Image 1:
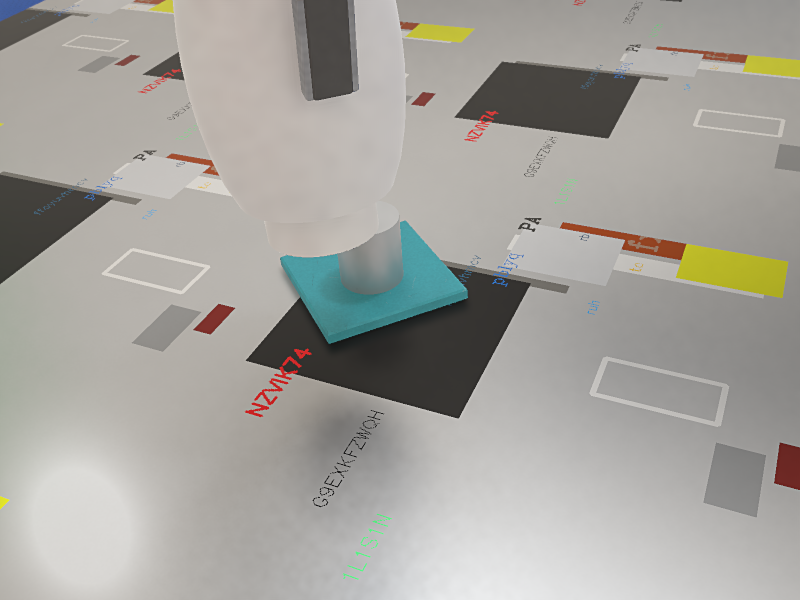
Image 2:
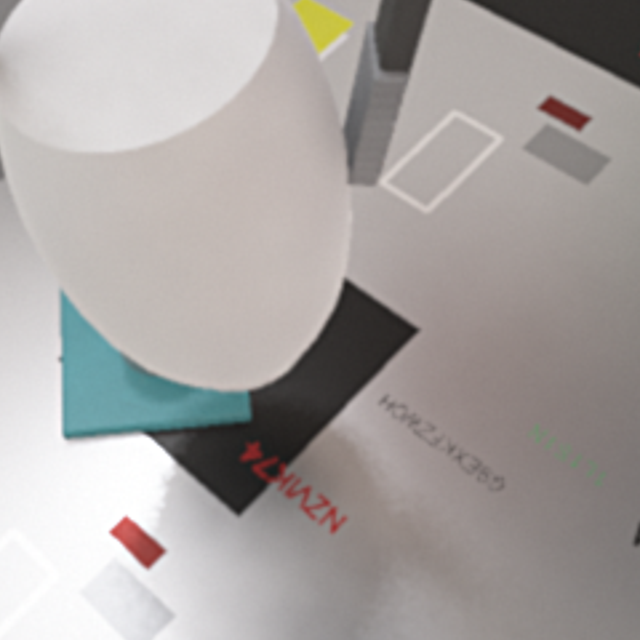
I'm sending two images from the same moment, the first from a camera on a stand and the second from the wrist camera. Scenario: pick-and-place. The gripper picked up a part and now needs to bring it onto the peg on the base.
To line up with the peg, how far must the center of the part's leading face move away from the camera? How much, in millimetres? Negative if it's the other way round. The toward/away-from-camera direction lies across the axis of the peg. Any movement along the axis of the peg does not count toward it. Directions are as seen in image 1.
26

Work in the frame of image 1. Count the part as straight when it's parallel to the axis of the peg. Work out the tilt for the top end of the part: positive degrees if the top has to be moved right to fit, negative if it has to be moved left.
+2.0°

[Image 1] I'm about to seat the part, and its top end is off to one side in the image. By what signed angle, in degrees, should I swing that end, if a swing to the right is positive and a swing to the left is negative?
2.0°

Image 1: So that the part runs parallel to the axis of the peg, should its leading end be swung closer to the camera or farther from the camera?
farther
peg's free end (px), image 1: [366, 217]
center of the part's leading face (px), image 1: [323, 231]
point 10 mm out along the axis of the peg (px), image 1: [363, 189]
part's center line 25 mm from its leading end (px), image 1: [308, 145]
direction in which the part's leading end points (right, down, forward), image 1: [0.11, 0.86, 0.50]
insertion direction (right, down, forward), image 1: [0.06, 0.79, 0.61]
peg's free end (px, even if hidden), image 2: [146, 293]
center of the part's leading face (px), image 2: [239, 327]
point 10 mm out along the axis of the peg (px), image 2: [140, 269]
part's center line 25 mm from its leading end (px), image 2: [214, 260]
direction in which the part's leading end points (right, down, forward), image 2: [0.24, 0.46, 0.86]
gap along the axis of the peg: 13 mm
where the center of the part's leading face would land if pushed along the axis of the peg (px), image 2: [242, 356]
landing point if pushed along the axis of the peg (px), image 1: [329, 269]
